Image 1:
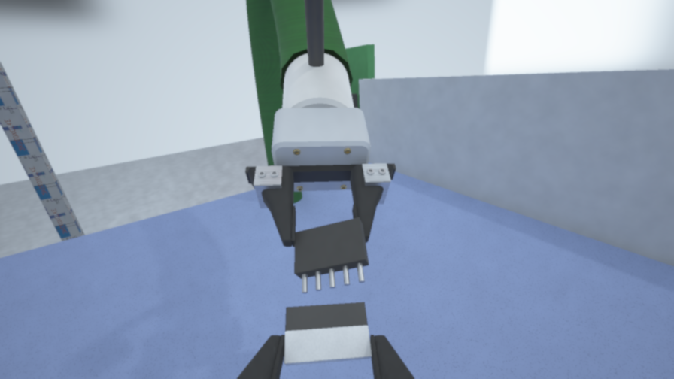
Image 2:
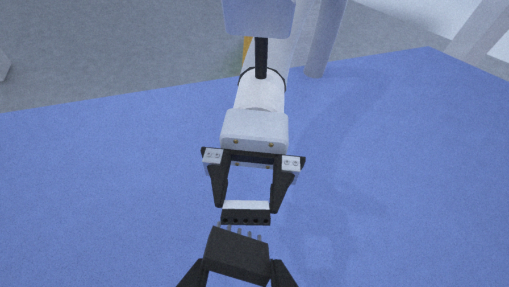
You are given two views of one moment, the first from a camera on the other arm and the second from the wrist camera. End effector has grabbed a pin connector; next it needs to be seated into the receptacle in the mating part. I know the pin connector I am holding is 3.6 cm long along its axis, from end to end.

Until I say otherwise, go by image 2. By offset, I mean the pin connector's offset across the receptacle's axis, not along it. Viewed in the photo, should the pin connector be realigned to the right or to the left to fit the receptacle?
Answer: Right

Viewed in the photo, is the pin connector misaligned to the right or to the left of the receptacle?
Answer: Left

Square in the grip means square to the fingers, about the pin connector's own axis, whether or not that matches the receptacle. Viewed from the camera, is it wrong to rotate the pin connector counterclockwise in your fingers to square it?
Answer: No

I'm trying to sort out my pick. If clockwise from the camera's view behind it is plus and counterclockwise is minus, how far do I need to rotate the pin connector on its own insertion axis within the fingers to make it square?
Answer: -20.6°

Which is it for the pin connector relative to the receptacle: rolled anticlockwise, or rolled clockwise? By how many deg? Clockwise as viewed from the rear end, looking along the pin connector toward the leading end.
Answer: clockwise, 20.6°

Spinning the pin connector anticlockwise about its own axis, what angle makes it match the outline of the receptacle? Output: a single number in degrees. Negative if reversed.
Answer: +20.6
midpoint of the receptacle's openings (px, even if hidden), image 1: [325, 306]
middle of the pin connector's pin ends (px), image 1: [332, 287]
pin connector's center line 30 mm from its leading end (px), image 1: [329, 237]
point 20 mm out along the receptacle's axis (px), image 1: [323, 269]
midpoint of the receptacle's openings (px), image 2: [245, 221]
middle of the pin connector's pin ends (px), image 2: [239, 229]
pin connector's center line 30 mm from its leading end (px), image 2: [236, 263]
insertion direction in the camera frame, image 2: [-0.01, -0.30, 0.96]
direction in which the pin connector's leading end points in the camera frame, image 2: [-0.01, -0.30, 0.96]
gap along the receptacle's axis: 9.6 mm
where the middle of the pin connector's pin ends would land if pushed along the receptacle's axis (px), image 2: [240, 221]
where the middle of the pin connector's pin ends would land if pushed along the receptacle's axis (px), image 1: [334, 306]
